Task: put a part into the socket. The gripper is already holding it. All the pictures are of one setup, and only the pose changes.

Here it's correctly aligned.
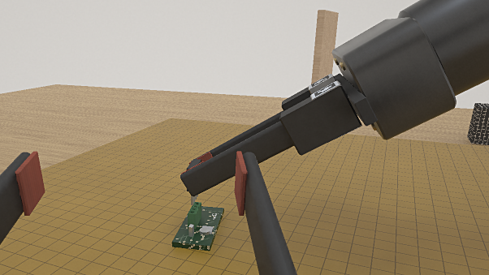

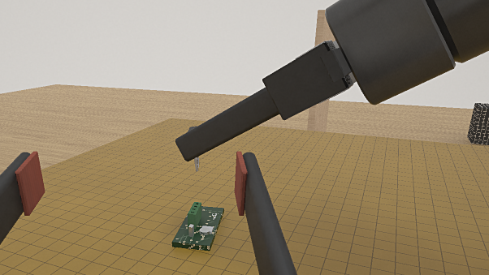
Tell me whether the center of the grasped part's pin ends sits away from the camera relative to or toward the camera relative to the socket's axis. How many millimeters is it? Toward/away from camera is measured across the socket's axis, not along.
away, 6 mm
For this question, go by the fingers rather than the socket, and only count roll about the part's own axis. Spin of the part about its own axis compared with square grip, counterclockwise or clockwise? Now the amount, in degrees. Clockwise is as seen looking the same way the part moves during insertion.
counterclockwise, 23°
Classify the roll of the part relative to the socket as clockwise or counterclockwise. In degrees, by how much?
counterclockwise, 8°
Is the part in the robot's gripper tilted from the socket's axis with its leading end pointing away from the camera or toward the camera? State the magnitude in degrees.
toward, 2°

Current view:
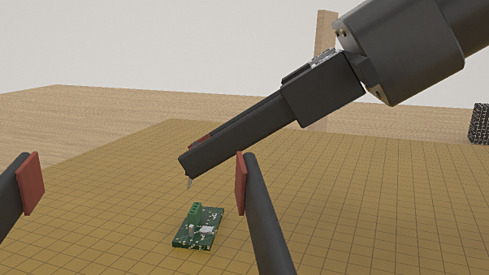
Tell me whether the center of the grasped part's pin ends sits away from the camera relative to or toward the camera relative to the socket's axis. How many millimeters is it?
toward, 4 mm
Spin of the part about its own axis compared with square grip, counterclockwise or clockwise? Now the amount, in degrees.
counterclockwise, 3°
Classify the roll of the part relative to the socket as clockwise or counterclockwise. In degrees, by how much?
counterclockwise, 2°
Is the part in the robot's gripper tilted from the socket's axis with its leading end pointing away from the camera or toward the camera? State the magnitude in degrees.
away, 6°

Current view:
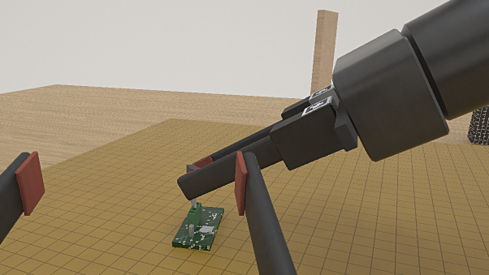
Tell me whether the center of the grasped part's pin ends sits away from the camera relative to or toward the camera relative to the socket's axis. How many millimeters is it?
away, 2 mm
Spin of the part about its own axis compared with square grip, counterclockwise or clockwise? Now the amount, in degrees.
counterclockwise, 32°
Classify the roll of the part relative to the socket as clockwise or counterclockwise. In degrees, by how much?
counterclockwise, 24°
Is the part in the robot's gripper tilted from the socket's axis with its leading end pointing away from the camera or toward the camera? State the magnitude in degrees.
toward, 10°

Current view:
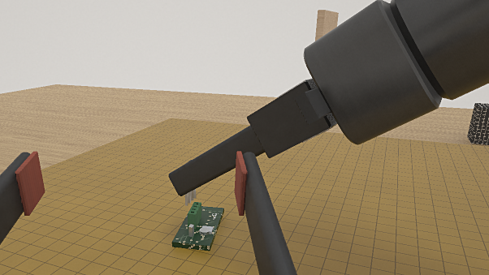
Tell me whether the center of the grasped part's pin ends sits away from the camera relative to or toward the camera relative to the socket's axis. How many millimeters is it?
toward, 4 mm
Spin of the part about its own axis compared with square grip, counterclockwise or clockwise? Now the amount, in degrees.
counterclockwise, 10°
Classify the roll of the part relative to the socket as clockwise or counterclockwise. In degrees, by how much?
clockwise, 9°
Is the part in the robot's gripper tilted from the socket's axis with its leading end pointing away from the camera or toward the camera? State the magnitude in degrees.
toward, 3°

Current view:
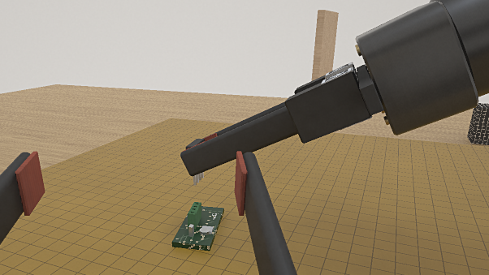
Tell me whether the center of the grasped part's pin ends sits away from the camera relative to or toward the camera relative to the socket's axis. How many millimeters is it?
toward, 3 mm
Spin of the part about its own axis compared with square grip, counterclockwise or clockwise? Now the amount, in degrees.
0°
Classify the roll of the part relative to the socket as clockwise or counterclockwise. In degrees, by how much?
clockwise, 7°
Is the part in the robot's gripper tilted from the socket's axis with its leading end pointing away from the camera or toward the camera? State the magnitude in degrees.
toward, 1°

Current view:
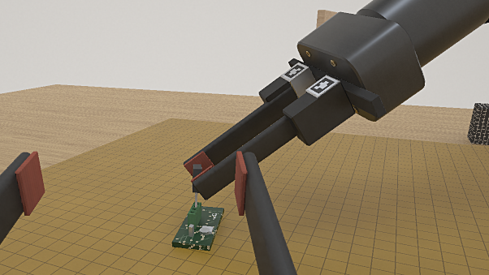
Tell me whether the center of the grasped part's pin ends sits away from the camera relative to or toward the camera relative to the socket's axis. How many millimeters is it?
away, 2 mm
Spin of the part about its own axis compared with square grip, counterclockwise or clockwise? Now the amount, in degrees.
clockwise, 13°
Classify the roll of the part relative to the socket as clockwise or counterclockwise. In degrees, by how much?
counterclockwise, 13°
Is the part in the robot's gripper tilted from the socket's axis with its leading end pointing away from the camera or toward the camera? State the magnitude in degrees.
toward, 10°

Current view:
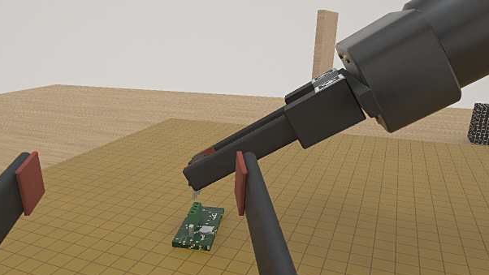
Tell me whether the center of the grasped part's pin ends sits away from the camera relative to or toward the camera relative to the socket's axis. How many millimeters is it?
0 mm
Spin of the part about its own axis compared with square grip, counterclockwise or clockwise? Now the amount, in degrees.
clockwise, 5°
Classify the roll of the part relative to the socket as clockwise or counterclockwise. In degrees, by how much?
clockwise, 5°
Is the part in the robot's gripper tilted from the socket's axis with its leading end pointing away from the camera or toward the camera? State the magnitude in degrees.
0°
